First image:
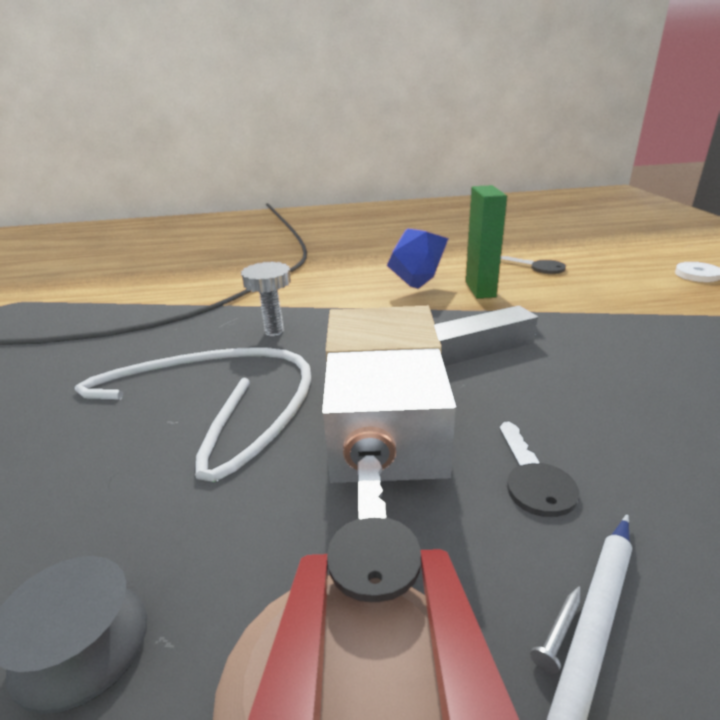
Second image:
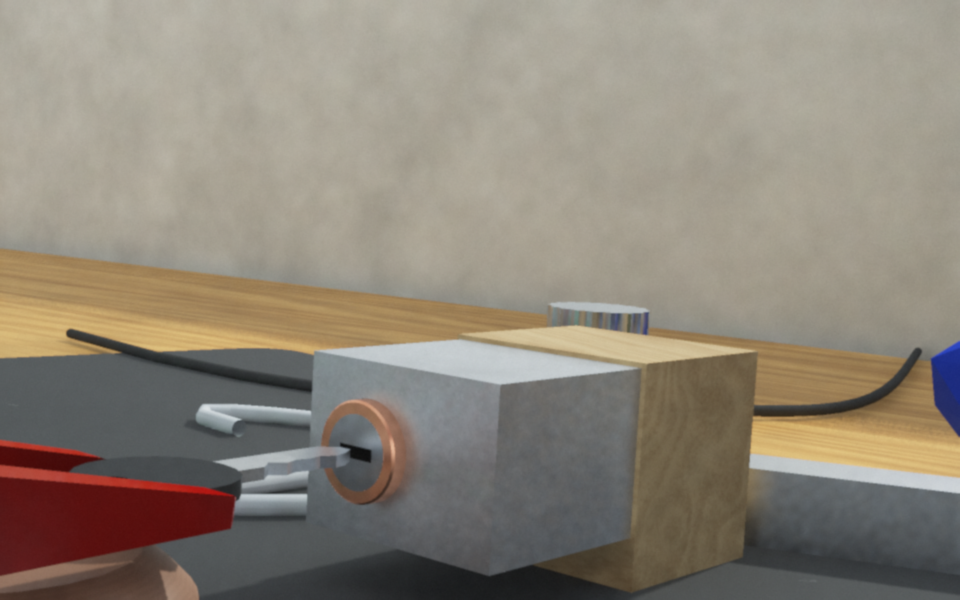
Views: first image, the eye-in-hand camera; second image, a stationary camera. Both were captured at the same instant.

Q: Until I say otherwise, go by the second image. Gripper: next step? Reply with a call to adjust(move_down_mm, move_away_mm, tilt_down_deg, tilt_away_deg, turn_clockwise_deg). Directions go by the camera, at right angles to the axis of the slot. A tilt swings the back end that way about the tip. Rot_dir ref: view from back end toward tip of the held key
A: adjust(0.0, 0.0, 0, 0, 0)
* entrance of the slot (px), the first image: (369, 453)
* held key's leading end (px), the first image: (369, 458)
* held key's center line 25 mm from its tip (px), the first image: (372, 513)
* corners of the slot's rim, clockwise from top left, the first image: (358, 451), (381, 450), (381, 455), (358, 456)
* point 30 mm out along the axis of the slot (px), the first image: (372, 519)
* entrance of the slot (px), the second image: (355, 452)
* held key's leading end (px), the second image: (345, 454)
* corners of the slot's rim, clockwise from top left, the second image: (340, 442), (371, 449), (371, 463), (339, 455)
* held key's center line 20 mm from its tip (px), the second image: (258, 467)
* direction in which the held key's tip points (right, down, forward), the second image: [0.65, -0.03, 0.76]
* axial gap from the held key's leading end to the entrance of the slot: 2.5 mm
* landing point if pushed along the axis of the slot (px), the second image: (355, 452)
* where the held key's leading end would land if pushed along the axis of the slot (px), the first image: (369, 453)
